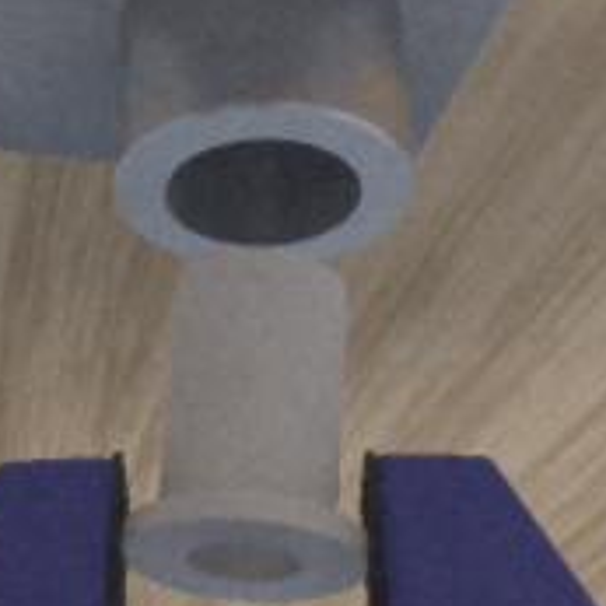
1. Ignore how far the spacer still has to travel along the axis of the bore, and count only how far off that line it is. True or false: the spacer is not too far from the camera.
True

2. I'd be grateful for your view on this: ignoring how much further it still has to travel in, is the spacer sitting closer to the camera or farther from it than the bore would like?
closer

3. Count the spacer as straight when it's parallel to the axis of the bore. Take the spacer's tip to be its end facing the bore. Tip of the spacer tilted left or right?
Right

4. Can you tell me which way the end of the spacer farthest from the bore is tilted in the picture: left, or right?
Left
